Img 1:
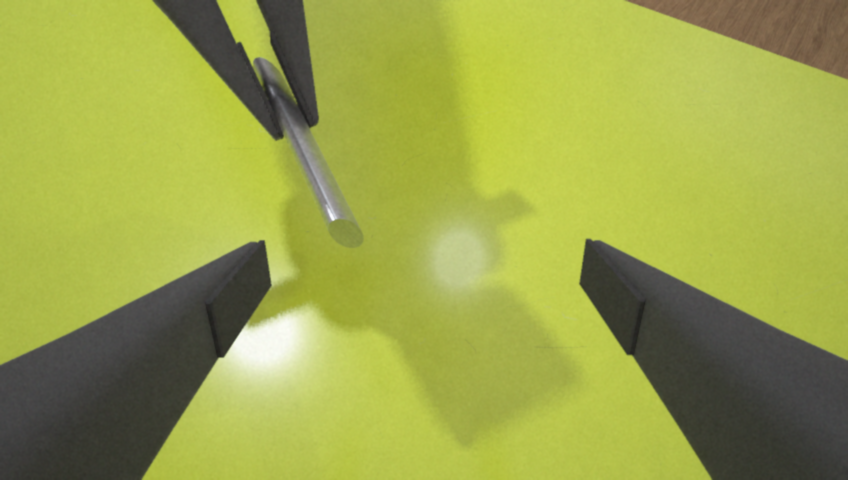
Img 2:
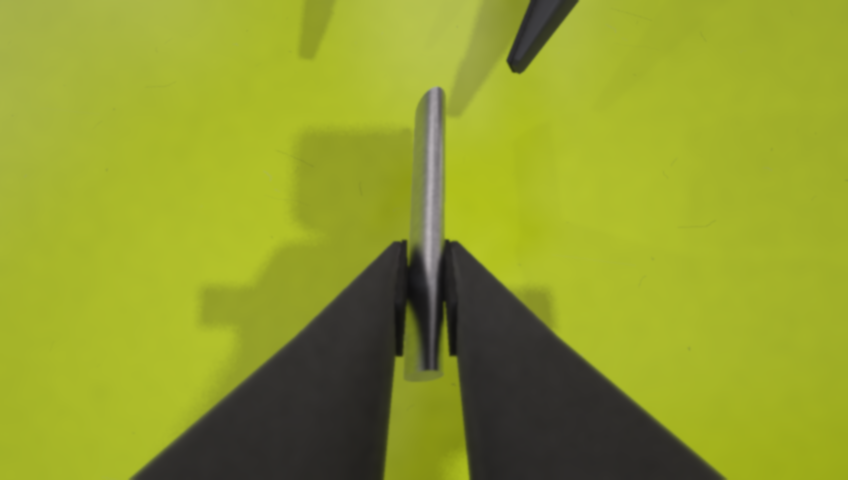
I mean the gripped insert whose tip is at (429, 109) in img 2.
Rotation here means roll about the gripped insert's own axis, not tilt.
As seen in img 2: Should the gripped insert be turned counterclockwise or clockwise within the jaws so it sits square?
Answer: counterclockwise

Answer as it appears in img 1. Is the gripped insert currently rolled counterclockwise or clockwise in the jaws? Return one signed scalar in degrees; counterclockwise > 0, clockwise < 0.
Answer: +15

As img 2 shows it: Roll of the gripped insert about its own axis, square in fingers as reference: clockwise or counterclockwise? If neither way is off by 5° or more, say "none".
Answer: clockwise
